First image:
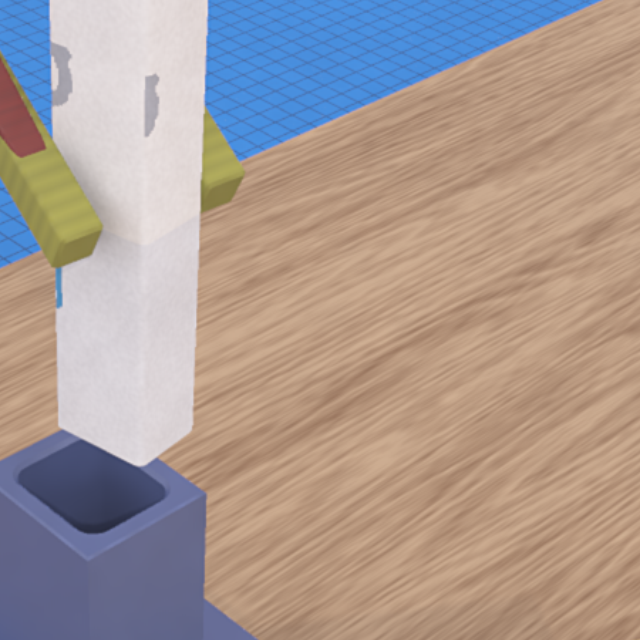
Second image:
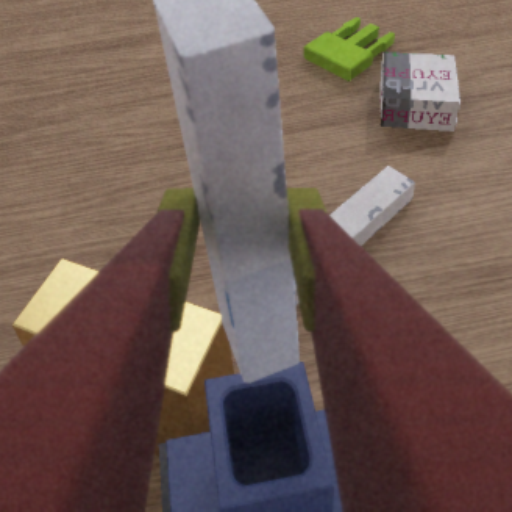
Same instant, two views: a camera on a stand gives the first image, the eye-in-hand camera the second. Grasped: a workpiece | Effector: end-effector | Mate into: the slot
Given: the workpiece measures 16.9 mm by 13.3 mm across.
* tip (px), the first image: [125, 426]
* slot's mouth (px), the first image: [91, 481]
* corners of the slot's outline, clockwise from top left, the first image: [8, 472], [91, 429], [174, 490], [90, 536]
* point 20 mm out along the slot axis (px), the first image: [88, 382]
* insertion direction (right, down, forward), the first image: [-0.04, 0.78, 0.62]
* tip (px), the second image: [259, 339]
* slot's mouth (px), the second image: [264, 428]
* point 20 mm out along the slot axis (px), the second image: [260, 386]
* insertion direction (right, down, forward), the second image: [0.07, 0.78, 0.62]
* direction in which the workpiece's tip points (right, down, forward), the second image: [0.10, 0.77, 0.63]
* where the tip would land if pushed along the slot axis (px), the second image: [263, 381]
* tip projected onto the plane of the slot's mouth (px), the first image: [126, 519]

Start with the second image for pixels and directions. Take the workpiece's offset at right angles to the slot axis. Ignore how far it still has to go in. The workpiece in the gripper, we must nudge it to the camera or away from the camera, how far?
To the camera, 11.2 mm.

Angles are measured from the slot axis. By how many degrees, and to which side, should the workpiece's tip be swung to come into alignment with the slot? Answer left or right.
2 degrees, left

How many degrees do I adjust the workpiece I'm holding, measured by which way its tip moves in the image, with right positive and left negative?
-2°

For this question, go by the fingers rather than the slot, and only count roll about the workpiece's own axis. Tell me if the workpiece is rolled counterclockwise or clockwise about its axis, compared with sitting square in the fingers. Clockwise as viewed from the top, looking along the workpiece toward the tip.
counterclockwise

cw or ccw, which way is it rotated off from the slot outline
ccw

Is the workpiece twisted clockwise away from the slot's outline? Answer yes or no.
No

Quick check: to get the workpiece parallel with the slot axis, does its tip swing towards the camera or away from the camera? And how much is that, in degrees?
towards, 1 degree

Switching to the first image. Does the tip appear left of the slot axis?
no

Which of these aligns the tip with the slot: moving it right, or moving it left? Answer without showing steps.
left
